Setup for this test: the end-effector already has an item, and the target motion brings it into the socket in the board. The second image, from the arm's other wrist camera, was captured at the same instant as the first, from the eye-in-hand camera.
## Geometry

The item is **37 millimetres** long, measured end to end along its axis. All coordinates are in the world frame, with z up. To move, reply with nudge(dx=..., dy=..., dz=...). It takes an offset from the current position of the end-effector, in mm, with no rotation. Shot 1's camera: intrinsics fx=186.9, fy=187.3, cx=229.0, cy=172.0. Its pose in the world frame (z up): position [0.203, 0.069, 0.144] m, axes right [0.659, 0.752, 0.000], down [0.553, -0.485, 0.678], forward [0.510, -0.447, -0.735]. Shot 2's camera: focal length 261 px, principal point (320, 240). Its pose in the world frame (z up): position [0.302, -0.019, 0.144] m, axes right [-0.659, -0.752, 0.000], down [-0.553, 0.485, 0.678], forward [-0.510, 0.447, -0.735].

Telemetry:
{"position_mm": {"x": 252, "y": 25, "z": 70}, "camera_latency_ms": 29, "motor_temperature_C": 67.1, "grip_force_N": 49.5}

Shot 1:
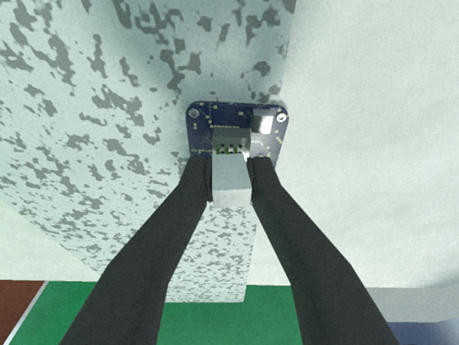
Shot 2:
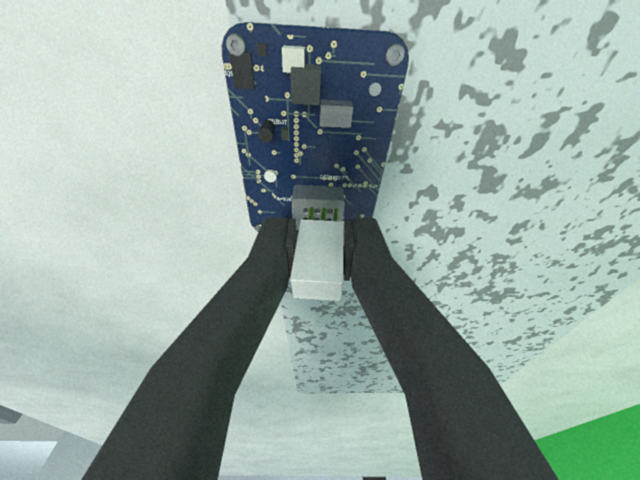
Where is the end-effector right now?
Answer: {"x": 252, "y": 25, "z": 70}
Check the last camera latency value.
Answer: 29 ms
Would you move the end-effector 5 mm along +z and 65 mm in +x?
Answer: nudge(dx=65, dy=0, dz=5)
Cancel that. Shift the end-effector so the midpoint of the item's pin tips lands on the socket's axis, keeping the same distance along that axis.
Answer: nudge(dx=0, dy=3, dz=0)
